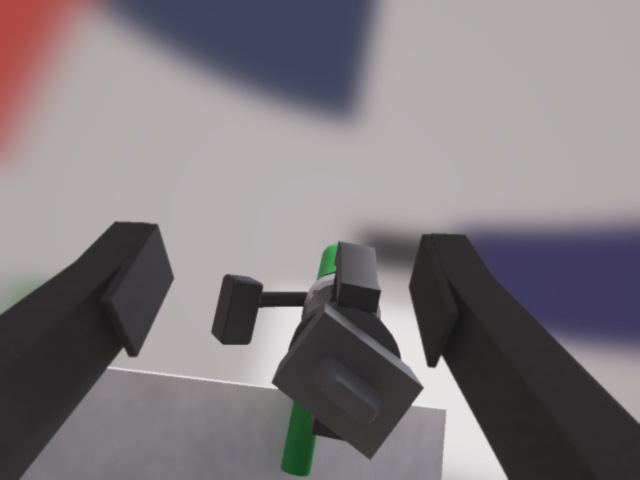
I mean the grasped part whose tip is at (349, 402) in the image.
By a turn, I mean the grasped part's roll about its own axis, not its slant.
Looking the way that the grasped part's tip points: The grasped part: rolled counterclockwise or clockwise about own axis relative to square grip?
Counterclockwise
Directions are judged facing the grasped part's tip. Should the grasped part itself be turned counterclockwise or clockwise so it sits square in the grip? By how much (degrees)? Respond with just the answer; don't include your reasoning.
26.2 degrees counterclockwise
